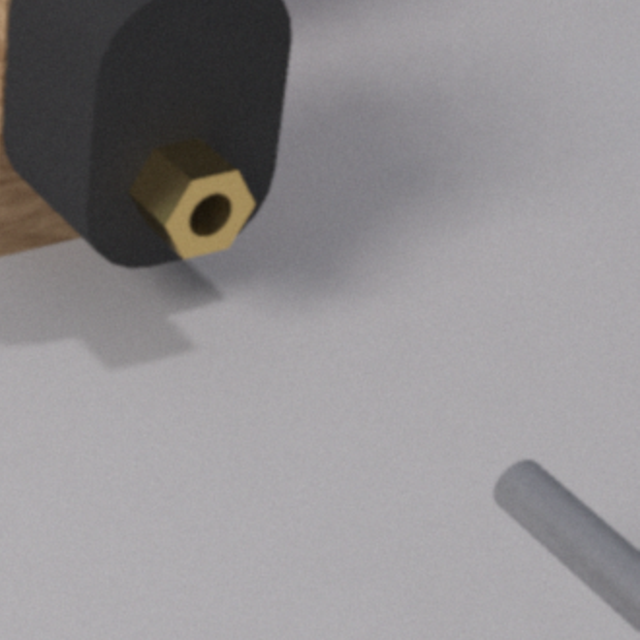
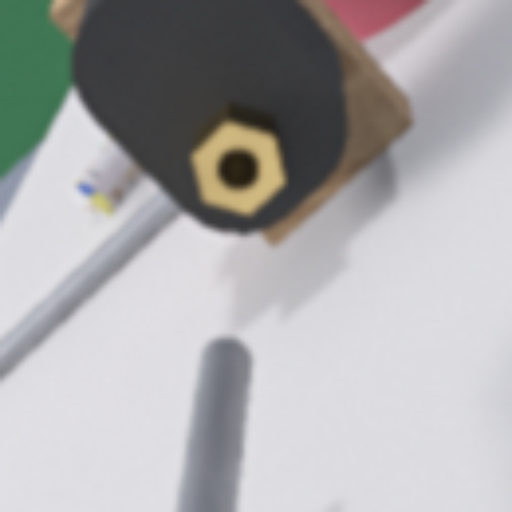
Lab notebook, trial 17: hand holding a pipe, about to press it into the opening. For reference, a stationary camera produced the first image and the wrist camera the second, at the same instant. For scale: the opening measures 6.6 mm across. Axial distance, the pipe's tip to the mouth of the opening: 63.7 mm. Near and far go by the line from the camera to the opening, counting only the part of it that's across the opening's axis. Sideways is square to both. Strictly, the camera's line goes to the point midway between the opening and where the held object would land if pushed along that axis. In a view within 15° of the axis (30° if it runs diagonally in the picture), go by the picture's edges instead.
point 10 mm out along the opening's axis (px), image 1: [251, 251]
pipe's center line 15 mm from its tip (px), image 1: [605, 562]
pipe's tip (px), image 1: [517, 483]
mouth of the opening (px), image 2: [238, 169]
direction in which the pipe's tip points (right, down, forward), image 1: [-0.38, -0.48, 0.79]

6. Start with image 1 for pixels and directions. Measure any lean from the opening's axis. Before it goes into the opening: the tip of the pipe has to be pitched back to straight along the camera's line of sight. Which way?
Toward the lens

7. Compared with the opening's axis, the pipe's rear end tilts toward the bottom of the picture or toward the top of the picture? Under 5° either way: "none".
none
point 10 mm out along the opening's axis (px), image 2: [237, 194]
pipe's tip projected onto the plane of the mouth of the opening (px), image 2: [235, 166]

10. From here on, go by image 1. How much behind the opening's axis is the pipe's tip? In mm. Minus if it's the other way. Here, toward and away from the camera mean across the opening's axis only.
-0.4

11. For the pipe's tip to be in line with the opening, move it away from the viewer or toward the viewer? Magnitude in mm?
away, 0.4 mm
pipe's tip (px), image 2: [226, 361]
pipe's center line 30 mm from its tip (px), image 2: [209, 489]
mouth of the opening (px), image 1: [210, 215]
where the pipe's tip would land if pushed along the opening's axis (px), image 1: [210, 211]

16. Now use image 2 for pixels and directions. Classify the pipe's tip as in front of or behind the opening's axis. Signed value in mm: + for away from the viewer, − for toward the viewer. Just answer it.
-0.4

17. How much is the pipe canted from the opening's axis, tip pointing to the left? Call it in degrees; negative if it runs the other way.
-2

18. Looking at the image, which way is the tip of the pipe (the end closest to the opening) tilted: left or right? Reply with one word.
right
